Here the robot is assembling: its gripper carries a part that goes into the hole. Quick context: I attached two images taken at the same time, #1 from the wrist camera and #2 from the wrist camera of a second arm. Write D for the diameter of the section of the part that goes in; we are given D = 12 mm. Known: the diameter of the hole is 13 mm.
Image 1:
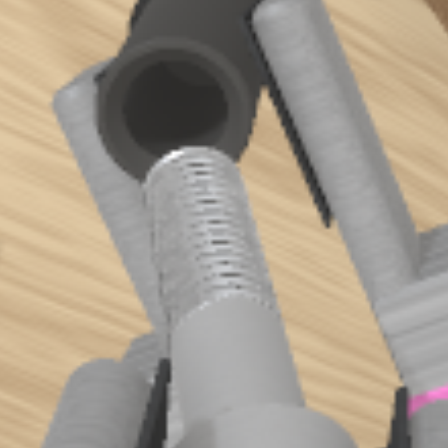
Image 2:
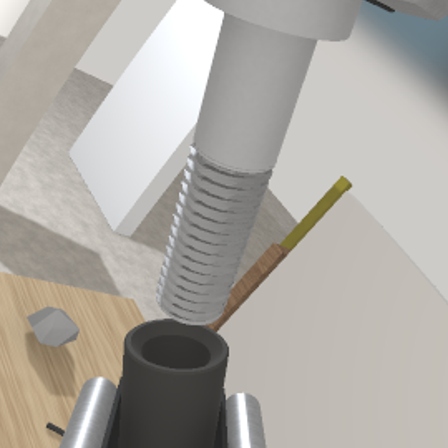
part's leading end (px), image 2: [190, 301]
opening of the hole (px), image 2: [176, 343]
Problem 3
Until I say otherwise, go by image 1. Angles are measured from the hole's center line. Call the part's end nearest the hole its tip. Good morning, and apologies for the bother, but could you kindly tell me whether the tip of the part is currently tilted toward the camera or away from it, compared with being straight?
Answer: Toward
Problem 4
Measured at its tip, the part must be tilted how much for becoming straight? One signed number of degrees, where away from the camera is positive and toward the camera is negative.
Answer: +6.8°
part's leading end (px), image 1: [193, 188]
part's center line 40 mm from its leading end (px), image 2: [256, 77]
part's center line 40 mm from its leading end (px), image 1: [244, 416]
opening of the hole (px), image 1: [173, 116]
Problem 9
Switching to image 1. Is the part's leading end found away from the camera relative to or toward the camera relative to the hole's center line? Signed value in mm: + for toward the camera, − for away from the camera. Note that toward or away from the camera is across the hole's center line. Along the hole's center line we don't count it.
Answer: -3.4
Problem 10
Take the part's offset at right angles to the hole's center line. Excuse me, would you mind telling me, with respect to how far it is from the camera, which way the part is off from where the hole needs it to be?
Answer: Too far from the camera
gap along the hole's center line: 11.8 mm
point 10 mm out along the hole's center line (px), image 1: [162, 142]
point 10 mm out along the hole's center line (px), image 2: [182, 294]
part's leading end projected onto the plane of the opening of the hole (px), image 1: [203, 154]
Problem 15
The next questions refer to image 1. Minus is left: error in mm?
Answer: 5.0 mm
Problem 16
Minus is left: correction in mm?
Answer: -5.0 mm
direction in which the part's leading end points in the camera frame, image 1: [-0.17, -0.63, 0.76]
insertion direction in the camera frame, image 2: [-0.08, 0.84, 0.54]
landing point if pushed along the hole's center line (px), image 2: [183, 361]
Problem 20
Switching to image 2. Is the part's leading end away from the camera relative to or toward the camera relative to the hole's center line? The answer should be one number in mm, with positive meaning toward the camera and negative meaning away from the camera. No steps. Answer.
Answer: +5.9
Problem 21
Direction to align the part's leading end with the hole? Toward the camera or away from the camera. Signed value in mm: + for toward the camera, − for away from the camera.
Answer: -5.9
